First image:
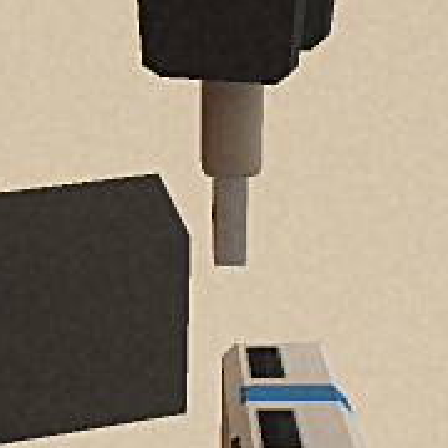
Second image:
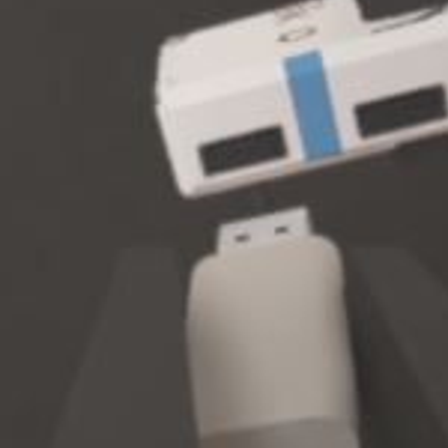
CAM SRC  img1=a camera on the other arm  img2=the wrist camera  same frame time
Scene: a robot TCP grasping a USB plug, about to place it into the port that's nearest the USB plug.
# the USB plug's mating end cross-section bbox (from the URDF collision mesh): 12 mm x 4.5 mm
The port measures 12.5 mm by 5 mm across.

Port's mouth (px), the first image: (265, 362)
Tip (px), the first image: (228, 256)
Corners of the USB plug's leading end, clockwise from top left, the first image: (211, 247), (241, 247), (247, 266), (214, 266)
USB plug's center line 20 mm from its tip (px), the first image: (230, 104)
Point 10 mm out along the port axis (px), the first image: (267, 298)
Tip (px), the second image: (265, 230)
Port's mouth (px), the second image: (242, 151)
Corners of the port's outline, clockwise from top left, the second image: (197, 146), (280, 125), (287, 156), (205, 176)
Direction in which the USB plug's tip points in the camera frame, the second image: [0.14, -0.46, 0.88]
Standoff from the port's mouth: 16.6 mm
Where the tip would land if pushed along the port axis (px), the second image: (260, 185)
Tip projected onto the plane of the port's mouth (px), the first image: (226, 366)
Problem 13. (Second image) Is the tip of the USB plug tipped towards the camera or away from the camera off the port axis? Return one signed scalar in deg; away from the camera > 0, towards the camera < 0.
-0.6
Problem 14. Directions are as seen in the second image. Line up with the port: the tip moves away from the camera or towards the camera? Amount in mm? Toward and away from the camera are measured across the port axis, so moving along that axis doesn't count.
Towards, 5.7 mm
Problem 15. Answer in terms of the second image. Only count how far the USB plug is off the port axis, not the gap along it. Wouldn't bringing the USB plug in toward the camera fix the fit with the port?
Yes
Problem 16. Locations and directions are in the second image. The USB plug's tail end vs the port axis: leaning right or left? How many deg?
Left, 3.0°
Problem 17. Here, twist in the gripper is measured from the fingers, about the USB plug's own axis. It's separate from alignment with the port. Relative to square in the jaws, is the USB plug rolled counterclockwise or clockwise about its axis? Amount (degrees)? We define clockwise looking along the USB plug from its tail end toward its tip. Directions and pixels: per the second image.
Counterclockwise, 16.3°
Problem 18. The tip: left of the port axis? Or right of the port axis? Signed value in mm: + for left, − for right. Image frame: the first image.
5.9
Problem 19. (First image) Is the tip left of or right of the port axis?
Left
